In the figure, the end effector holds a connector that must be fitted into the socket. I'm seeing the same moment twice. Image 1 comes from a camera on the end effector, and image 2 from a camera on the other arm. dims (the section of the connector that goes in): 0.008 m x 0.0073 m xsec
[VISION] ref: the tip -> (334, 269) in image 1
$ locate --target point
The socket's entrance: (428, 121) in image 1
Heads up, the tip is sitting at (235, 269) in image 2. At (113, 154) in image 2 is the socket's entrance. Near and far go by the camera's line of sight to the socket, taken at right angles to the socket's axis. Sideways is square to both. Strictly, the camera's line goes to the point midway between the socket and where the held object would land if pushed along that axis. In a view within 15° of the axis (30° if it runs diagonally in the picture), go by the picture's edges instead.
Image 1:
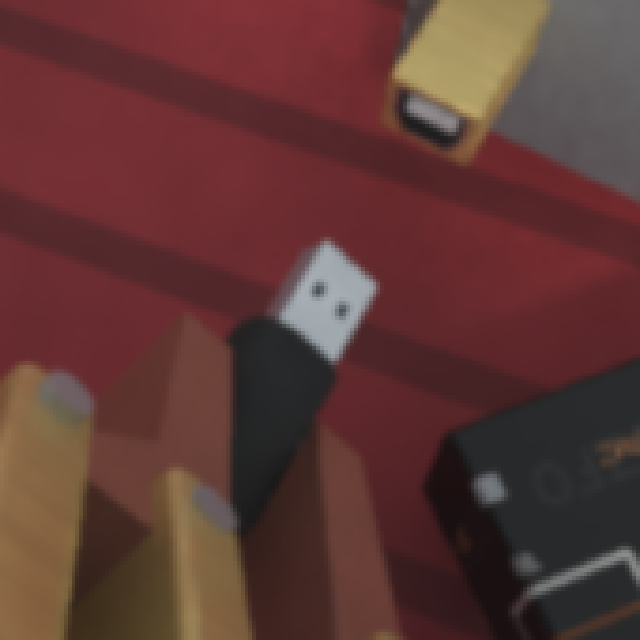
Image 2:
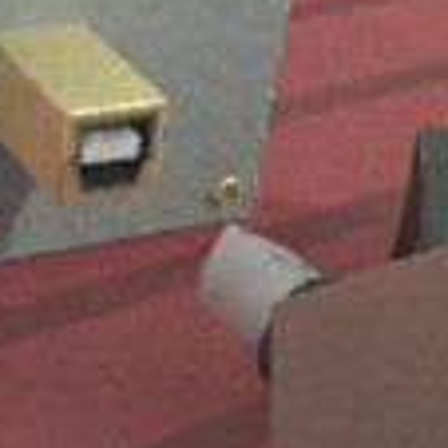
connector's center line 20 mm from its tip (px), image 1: (253, 408)
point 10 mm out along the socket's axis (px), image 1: (389, 183)
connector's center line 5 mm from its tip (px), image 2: (266, 294)
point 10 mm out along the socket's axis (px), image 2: (161, 202)
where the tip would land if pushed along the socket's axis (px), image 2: (114, 145)
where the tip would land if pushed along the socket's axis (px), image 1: (429, 117)
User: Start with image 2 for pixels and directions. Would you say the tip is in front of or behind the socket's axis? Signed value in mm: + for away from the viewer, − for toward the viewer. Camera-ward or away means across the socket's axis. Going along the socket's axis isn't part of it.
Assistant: -0.7
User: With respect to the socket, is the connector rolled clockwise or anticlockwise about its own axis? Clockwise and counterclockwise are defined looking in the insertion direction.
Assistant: clockwise
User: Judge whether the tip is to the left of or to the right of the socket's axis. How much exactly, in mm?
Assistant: right, 0.7 mm
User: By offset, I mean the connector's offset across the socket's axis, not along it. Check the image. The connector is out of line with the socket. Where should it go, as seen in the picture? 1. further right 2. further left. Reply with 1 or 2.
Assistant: 2
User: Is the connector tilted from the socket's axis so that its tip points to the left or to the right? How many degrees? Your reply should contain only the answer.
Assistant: left, 5 degrees
